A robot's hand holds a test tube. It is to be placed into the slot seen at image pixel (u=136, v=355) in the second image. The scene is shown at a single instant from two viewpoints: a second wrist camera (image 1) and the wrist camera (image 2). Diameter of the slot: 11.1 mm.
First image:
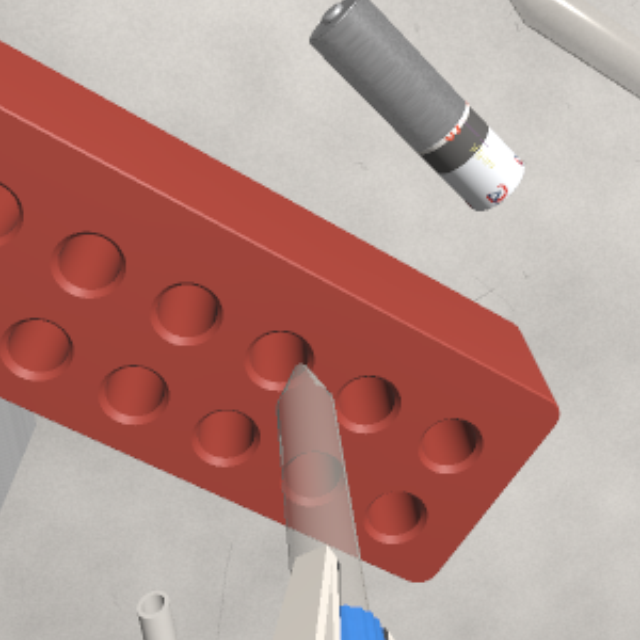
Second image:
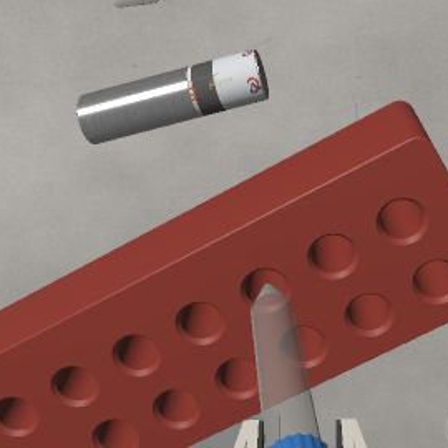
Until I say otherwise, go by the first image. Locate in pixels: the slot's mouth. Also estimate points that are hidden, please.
x=88, y=265
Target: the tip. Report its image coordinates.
x=300, y=369
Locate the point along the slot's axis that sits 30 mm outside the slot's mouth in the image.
x=43, y=365
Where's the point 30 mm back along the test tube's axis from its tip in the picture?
x=318, y=508
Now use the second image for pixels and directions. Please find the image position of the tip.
x=268, y=287
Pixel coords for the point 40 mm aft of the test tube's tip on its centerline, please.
x=288, y=417
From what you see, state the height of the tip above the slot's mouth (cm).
0.44 cm
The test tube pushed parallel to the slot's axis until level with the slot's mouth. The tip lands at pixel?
x=269, y=277
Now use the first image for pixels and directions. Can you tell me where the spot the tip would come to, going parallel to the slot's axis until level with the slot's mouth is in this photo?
x=300, y=355
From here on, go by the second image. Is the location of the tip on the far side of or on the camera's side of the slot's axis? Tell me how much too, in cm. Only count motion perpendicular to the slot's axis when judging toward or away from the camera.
camera's side, 3.10 cm
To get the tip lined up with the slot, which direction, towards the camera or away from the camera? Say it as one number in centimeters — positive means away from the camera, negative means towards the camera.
3.10
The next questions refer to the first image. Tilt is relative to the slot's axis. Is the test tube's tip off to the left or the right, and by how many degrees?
The left, 4.8°
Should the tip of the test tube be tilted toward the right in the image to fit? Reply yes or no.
yes
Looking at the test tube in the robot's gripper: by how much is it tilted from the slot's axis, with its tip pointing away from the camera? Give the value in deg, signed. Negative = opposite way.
-6.3
